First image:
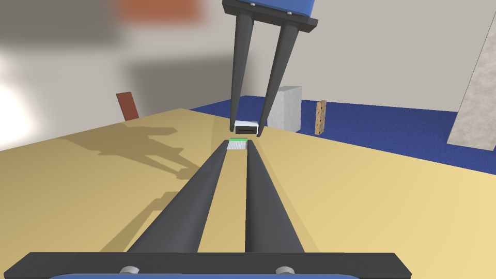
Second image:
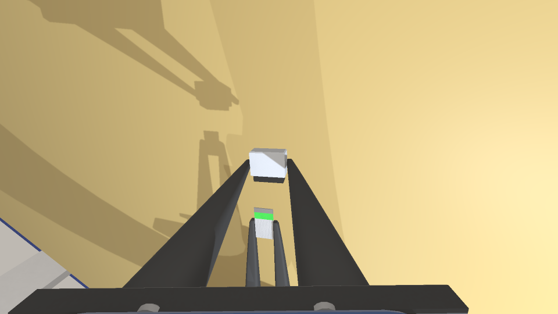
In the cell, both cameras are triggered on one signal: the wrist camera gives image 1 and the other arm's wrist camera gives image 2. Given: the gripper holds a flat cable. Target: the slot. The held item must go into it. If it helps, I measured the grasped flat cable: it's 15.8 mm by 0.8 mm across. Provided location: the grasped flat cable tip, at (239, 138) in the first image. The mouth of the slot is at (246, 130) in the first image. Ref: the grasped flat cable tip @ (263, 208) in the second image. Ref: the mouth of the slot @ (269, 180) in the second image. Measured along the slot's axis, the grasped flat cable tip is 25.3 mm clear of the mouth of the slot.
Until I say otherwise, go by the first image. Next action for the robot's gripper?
Move the flat cable 6 mm right and 1 mm toward the camera. Then guide it straight in.
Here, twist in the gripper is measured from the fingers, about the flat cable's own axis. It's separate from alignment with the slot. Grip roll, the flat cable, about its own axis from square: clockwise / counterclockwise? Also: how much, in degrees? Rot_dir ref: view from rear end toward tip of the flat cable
0.0 deg
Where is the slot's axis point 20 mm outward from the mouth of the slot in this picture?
(245, 136)
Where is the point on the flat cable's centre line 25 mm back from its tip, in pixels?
(237, 147)
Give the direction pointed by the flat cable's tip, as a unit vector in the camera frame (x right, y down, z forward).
[0.00, -0.30, 0.95]
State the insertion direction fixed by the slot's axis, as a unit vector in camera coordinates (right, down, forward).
[0.00, -0.30, 0.95]
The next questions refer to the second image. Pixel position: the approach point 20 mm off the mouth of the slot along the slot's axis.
(270, 203)
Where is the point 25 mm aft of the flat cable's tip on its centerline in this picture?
(264, 234)
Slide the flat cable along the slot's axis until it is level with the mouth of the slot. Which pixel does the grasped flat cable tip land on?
(261, 179)
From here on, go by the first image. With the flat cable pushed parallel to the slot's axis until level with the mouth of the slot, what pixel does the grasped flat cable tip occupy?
(240, 130)
